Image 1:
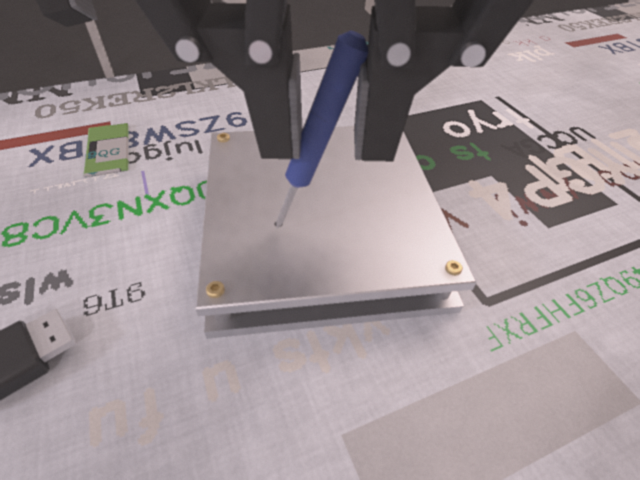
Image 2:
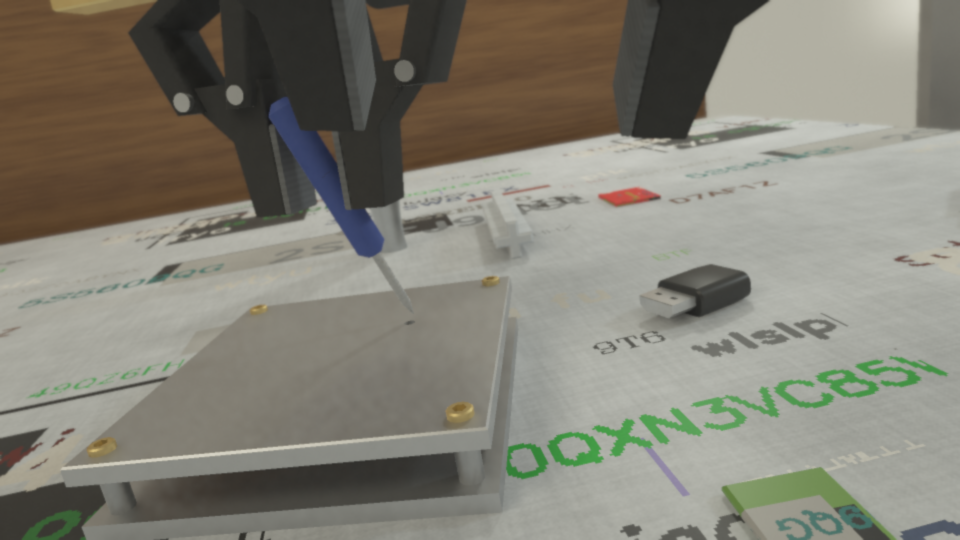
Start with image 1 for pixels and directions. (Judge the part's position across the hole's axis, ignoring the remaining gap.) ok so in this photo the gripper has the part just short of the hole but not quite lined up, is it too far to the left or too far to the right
too far to the left

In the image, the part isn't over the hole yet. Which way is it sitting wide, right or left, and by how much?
Left, 0.6 mm

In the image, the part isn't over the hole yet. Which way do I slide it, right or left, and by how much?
Right, 0.6 mm

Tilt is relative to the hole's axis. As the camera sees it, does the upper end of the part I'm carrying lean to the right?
Yes

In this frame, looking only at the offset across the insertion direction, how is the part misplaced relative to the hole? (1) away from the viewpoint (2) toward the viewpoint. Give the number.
2

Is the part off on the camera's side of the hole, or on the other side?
the camera's side

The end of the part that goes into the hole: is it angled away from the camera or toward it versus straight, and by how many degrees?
Toward the camera, 3°
